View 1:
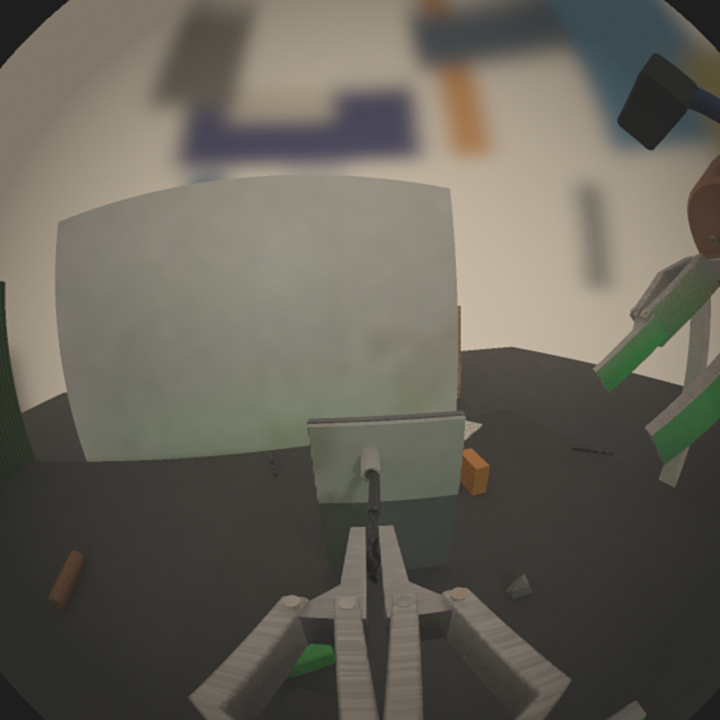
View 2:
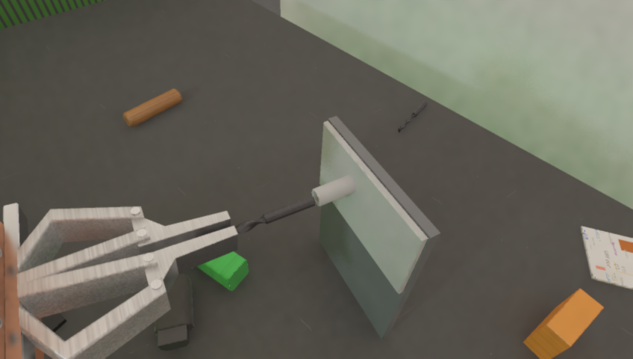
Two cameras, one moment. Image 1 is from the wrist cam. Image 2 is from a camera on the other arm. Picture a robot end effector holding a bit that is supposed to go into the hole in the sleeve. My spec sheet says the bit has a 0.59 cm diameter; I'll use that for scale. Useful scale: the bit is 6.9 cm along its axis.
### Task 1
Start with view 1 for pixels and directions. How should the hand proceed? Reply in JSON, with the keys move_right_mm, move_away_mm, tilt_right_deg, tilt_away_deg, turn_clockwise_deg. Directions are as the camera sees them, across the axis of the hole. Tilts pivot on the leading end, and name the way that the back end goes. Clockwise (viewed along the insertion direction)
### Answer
{"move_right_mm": -1.9, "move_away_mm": 0.8, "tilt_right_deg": 3, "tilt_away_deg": -2, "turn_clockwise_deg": 0}
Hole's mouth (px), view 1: (371,475)
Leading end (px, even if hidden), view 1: (374,475)
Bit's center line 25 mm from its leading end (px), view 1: (374,505)
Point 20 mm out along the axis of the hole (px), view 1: (372,496)
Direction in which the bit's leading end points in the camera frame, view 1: [0.03, -0.24, 0.97]
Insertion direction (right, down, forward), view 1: [-0.02, -0.21, 0.98]
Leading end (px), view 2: (313,200)
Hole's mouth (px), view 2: (315,197)
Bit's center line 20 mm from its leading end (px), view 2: (282,212)
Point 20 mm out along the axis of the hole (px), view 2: (285,210)
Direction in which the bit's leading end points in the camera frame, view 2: [0.90, -0.32, 0.30]
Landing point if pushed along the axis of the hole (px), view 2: (317,199)
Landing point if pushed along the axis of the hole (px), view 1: (374,473)
